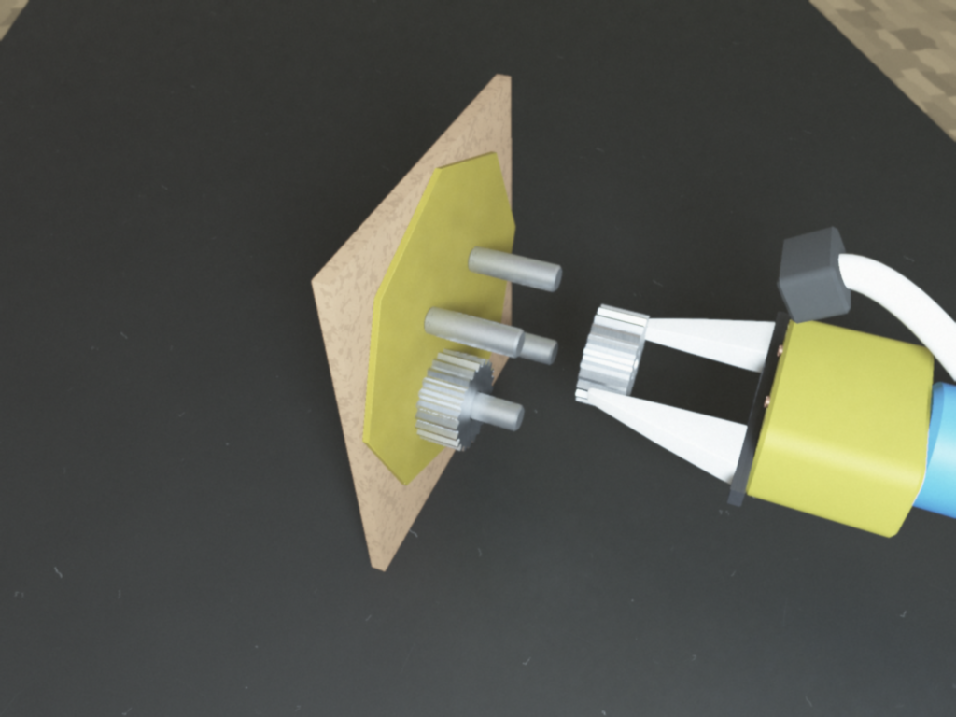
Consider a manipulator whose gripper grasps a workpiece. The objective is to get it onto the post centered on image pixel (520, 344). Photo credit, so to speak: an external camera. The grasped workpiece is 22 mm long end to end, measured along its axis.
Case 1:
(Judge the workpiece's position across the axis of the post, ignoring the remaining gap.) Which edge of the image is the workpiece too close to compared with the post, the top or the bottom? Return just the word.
top
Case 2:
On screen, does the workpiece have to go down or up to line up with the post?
Down
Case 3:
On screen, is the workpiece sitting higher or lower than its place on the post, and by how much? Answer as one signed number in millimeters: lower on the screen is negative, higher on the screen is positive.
+4.6 mm
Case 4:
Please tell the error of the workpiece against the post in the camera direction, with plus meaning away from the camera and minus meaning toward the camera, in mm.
+31.6 mm
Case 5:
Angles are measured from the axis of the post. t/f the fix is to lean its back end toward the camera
true
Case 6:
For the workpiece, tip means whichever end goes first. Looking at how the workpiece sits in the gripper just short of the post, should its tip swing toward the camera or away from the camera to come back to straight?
Its tip should swing 4° away from the camera.
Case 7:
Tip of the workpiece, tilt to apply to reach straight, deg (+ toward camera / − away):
-4°
